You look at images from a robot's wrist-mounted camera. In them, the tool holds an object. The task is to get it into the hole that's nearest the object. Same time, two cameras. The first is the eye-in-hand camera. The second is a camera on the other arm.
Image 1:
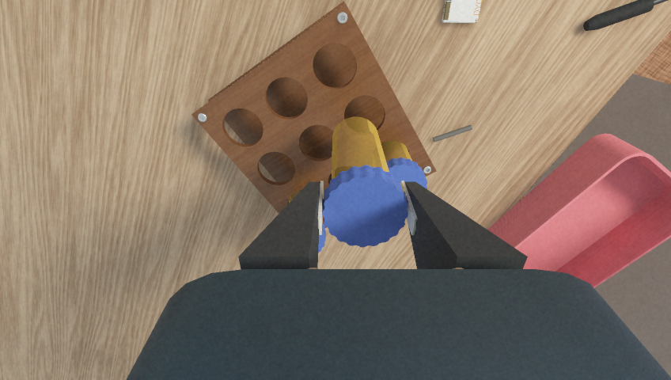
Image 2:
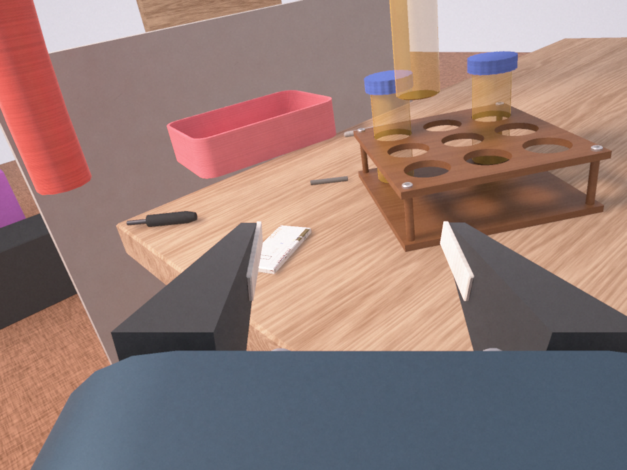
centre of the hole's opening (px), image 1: [364, 115]
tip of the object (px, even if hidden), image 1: [355, 138]
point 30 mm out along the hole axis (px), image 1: [368, 132]
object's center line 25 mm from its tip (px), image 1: [357, 156]
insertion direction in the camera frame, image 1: [0.00, -0.52, 0.86]
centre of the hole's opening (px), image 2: [408, 149]
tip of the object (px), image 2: [417, 94]
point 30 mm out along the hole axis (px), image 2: [405, 106]
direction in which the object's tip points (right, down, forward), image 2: [0.15, 0.87, 0.47]
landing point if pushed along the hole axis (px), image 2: [420, 149]
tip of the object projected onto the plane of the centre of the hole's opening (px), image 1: [352, 117]
